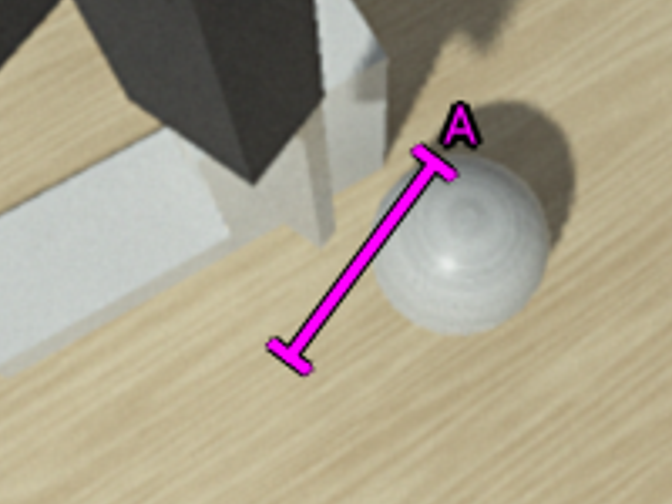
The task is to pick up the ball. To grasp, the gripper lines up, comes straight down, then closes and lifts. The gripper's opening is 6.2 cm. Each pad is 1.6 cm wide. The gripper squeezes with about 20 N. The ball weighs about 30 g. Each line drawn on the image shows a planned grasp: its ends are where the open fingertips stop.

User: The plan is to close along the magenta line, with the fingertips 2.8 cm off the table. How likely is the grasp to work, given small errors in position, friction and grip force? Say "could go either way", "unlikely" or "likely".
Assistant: unlikely
